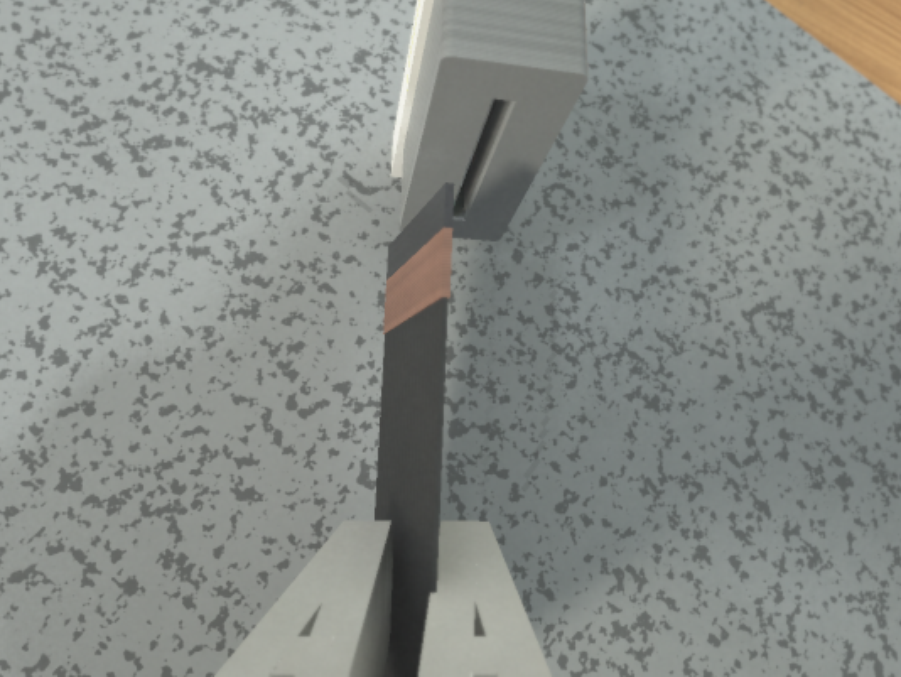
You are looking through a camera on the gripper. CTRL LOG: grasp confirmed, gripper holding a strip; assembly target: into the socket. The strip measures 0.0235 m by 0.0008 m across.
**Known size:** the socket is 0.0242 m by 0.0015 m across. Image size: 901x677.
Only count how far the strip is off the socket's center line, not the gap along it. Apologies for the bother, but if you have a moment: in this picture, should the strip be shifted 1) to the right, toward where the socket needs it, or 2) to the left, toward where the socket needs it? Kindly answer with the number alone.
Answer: 1
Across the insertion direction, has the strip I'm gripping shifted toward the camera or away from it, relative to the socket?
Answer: It has shifted away from the camera.
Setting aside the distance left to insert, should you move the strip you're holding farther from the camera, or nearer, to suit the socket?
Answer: Nearer
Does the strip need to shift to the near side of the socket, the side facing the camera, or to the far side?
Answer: near
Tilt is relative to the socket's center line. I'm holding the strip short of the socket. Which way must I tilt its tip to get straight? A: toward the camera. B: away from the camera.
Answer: B
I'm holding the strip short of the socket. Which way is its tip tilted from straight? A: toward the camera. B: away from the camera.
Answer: A
